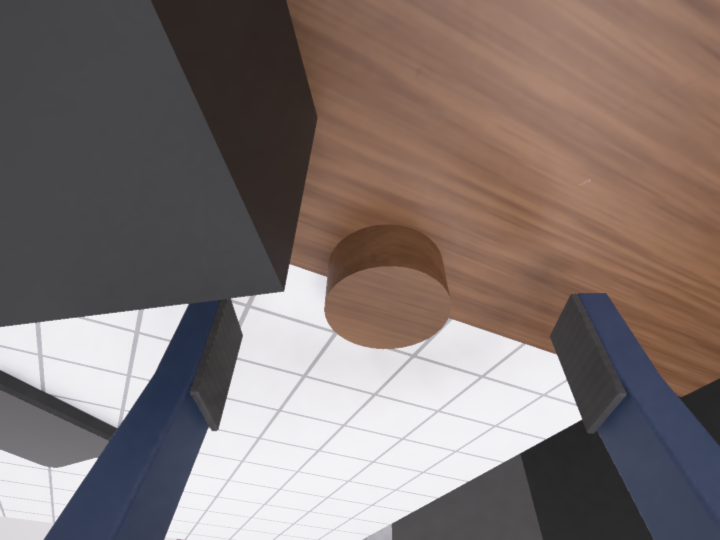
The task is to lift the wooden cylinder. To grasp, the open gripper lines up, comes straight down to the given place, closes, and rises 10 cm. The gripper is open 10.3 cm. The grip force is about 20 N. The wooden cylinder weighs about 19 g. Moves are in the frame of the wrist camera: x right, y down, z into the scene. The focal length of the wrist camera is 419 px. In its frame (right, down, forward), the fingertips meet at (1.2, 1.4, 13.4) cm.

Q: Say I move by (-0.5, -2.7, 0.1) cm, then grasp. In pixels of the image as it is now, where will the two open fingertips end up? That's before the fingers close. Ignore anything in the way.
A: (220, 230) and (541, 230)

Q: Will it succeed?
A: No.
